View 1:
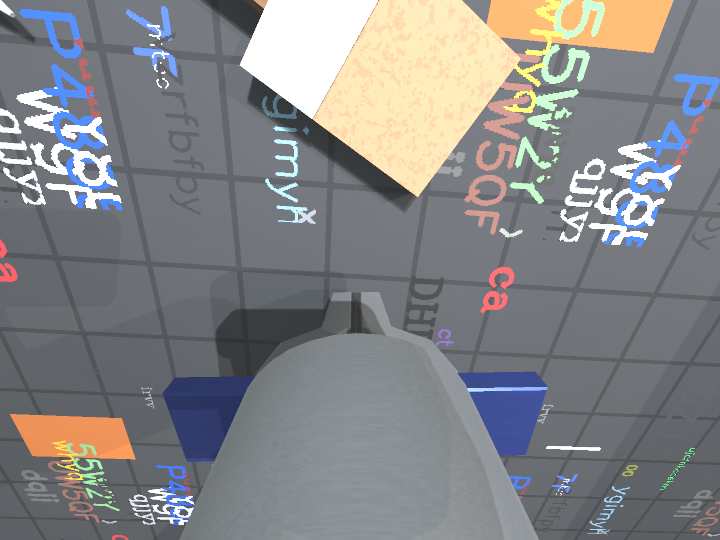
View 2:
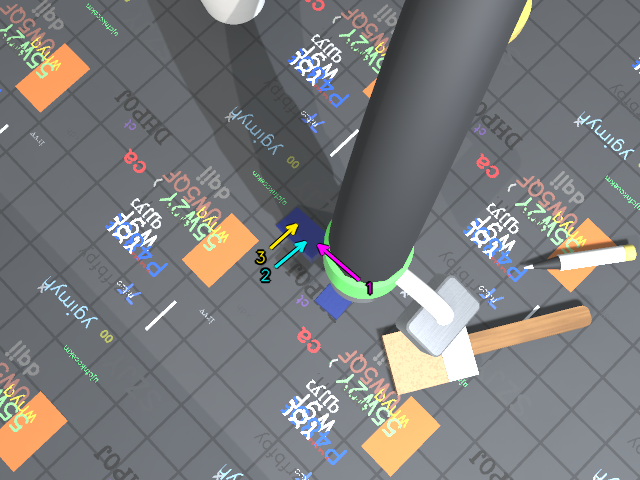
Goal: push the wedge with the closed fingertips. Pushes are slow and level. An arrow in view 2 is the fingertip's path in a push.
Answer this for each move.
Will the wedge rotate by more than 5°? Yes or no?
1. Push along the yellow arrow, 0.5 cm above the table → Yes
